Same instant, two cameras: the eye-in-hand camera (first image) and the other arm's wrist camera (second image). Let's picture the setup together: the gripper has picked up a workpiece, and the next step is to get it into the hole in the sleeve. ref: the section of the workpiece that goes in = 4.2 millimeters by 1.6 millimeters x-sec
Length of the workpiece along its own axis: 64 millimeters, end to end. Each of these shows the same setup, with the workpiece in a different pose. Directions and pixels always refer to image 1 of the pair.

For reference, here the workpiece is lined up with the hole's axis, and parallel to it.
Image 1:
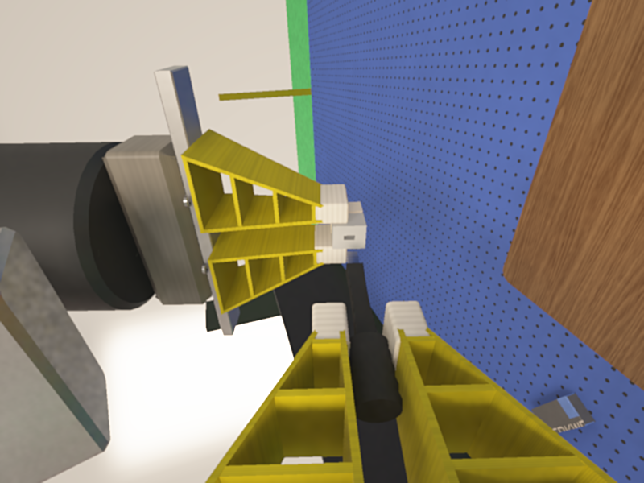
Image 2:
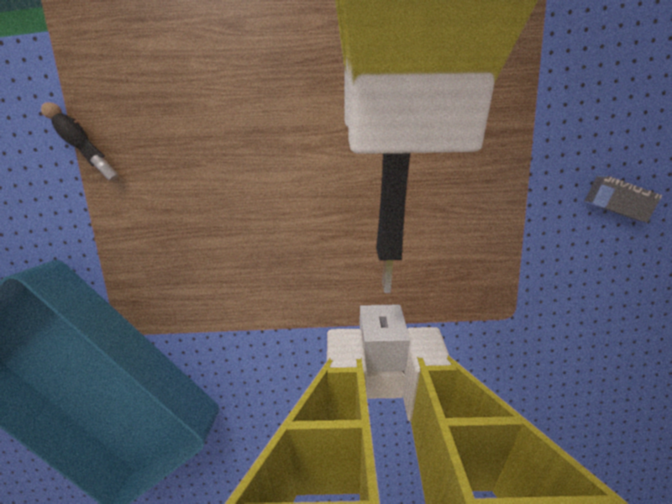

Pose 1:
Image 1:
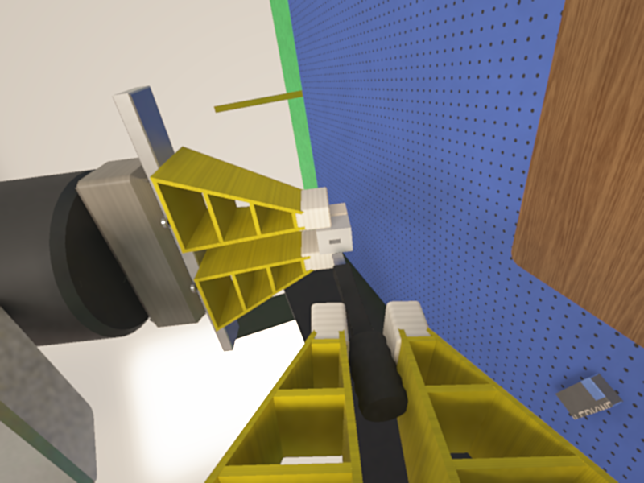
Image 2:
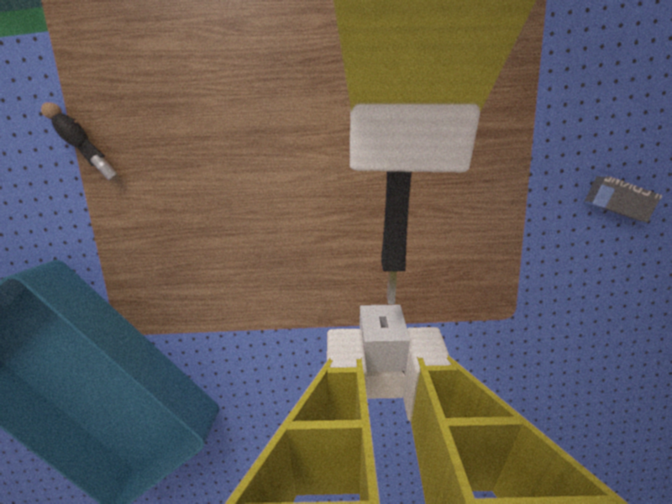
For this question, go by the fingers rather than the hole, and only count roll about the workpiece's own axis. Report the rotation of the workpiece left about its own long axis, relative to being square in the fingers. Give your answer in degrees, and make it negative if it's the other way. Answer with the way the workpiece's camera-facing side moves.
4
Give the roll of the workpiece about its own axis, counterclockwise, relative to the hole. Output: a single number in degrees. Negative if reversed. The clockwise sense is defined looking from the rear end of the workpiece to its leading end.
-2
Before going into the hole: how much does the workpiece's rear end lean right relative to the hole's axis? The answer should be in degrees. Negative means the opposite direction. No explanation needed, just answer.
5
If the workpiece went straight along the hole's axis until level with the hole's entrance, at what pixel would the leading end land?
(335, 244)
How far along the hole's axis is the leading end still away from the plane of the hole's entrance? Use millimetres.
7.3 mm

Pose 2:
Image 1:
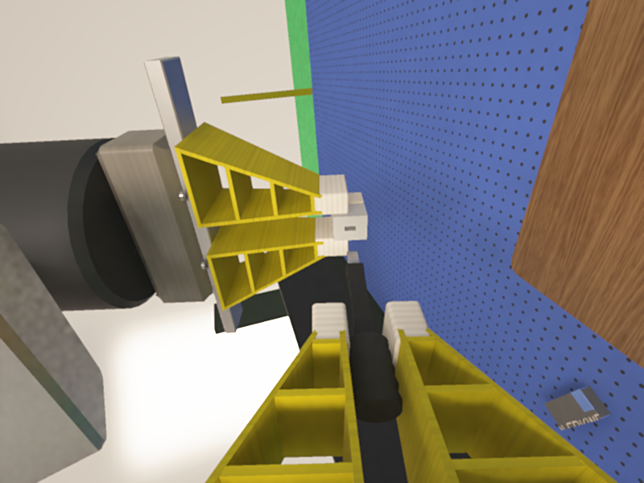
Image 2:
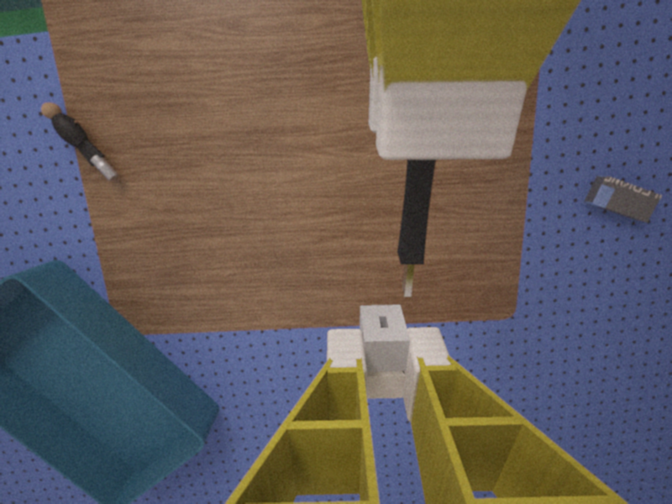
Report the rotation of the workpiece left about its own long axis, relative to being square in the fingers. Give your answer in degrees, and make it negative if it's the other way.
0
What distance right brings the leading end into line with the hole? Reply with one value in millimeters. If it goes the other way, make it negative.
1.0
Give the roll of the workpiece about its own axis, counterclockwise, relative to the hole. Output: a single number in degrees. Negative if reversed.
-2
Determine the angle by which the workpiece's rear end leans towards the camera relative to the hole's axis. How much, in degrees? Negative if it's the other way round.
0
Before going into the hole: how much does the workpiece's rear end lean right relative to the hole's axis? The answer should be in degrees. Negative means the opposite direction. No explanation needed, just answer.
0
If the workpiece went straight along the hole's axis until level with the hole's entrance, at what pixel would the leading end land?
(349, 239)
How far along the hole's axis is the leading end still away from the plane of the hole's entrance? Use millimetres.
10.2 mm
